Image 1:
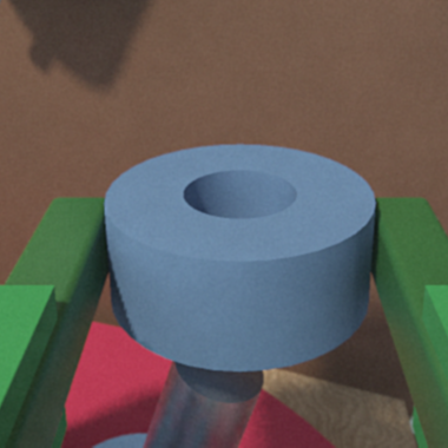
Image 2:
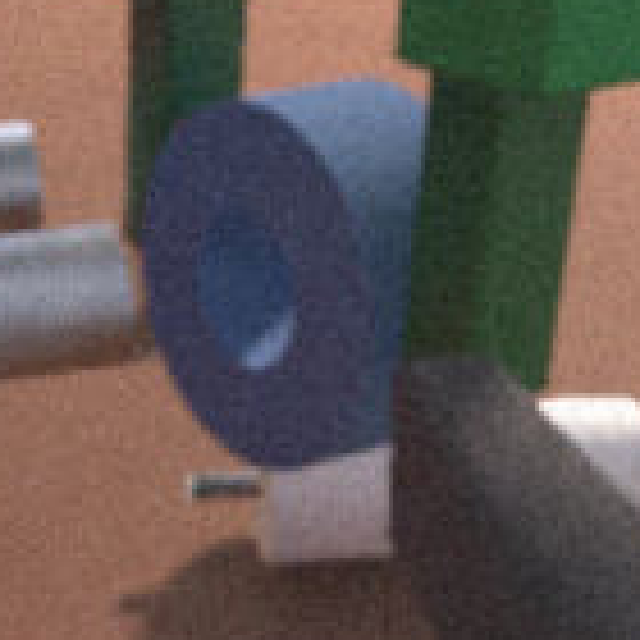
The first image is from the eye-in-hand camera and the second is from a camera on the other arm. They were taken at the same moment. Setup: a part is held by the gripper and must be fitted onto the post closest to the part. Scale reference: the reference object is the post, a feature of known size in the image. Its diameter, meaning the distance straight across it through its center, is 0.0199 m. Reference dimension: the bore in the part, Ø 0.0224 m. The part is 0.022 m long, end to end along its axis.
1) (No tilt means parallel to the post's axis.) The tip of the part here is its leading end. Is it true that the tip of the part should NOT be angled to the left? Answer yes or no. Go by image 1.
no
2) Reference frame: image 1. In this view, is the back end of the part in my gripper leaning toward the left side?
Yes
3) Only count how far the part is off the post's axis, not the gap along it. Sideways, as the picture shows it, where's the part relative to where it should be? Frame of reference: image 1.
Too far left
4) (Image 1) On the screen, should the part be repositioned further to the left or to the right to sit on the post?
It should be repositioned further to the right.
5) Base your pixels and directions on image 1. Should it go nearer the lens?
Yes
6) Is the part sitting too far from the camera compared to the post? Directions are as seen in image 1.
Yes
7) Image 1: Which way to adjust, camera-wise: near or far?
Near.
